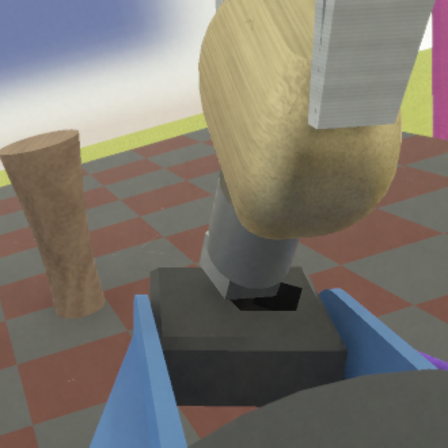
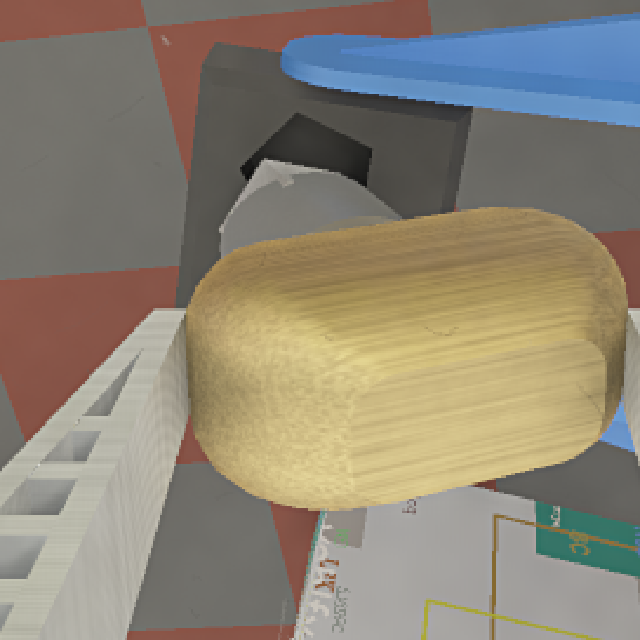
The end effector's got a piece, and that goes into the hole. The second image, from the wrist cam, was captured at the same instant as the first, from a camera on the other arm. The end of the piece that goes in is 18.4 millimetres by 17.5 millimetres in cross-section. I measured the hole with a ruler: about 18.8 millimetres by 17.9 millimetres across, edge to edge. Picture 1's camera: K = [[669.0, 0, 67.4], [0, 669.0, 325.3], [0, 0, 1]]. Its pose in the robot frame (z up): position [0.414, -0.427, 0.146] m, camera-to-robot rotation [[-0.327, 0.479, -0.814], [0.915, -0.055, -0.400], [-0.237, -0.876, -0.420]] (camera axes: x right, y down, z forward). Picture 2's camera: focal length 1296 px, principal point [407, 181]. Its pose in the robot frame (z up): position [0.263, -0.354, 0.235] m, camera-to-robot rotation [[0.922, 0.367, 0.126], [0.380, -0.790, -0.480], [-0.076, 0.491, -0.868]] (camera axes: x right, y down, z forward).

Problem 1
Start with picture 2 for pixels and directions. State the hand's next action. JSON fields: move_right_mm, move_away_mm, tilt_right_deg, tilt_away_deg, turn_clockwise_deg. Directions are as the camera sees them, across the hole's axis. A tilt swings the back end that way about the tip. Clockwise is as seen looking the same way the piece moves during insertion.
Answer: {"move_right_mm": 2.1, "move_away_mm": -4.8, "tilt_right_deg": -23, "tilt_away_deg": 6, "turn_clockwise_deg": 9}
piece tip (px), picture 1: [241, 272]
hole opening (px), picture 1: [262, 294]
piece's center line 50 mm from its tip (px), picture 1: [296, 74]
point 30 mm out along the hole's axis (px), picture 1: [275, 163]
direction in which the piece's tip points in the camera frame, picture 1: [0.02, 0.60, 0.80]
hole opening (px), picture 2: [309, 179]
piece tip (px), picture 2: [284, 217]
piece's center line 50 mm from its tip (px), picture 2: [437, 372]
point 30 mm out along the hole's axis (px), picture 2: [291, 261]
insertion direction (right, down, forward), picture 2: [0.00, -0.33, 0.95]
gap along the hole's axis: 4 mm
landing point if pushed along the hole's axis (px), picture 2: [287, 207]
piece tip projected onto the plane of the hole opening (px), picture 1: [240, 289]
